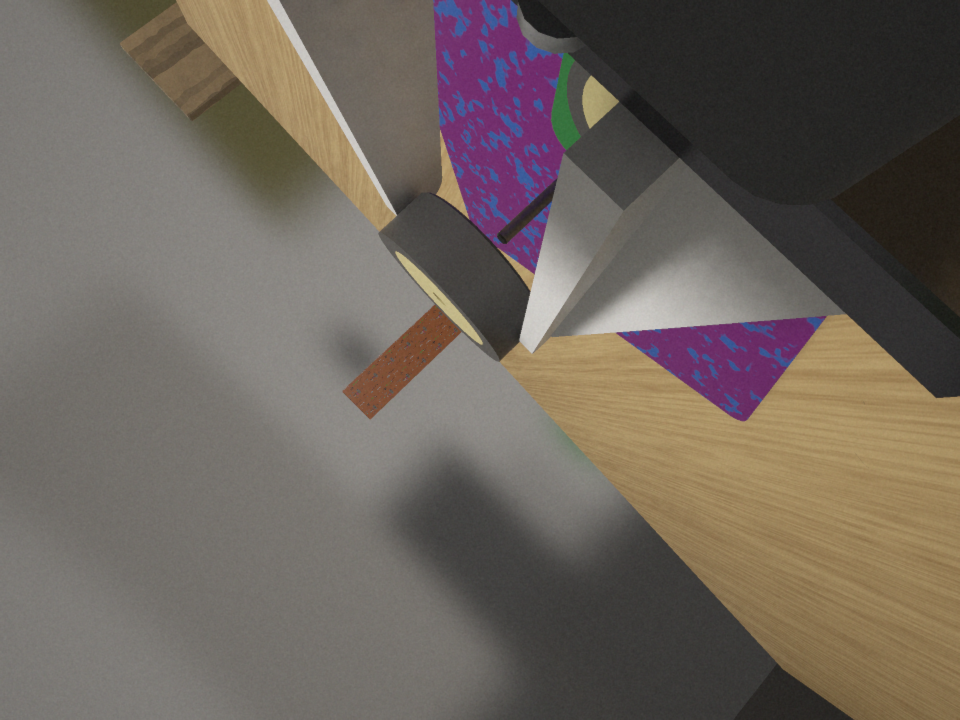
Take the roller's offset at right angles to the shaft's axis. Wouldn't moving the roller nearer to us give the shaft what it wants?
No

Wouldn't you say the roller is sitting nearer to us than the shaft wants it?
Yes

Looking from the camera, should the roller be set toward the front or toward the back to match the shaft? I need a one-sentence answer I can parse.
It should be set toward the back.

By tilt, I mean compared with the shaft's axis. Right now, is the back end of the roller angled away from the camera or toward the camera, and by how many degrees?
Away from the camera, 6 degrees

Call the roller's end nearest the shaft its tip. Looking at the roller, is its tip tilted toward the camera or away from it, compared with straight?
toward
